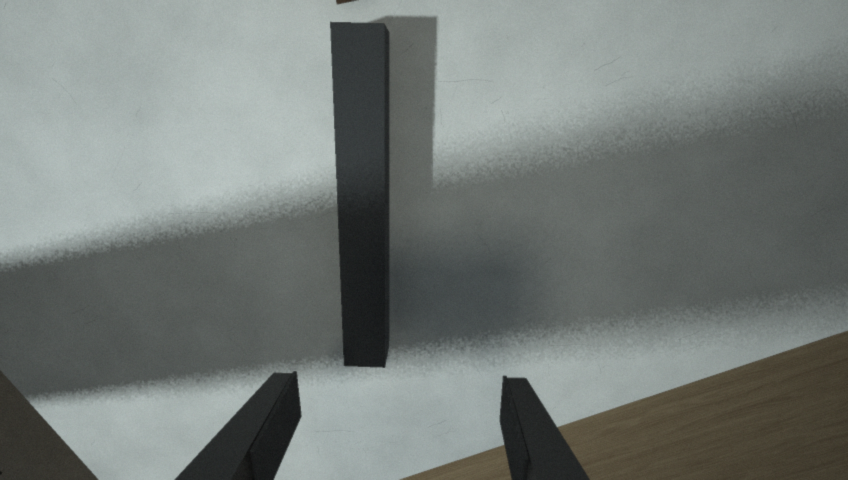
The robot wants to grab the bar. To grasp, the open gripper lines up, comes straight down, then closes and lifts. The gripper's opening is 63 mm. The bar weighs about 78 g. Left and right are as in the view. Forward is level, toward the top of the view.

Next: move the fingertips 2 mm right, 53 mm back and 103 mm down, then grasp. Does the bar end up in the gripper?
No

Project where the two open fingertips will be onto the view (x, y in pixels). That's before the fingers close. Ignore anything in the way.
(367, 351) and (472, 353)
